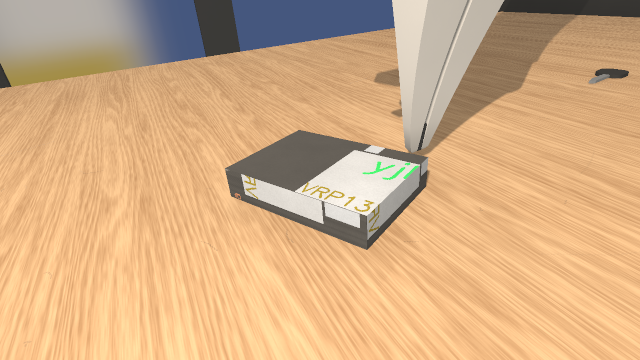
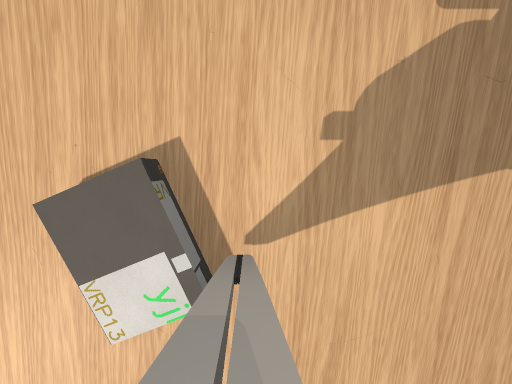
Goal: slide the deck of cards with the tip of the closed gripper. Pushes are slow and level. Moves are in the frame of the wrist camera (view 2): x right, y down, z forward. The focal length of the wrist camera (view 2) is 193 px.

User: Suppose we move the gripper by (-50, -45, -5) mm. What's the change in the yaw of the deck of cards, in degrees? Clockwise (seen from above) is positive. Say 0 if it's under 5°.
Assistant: -16
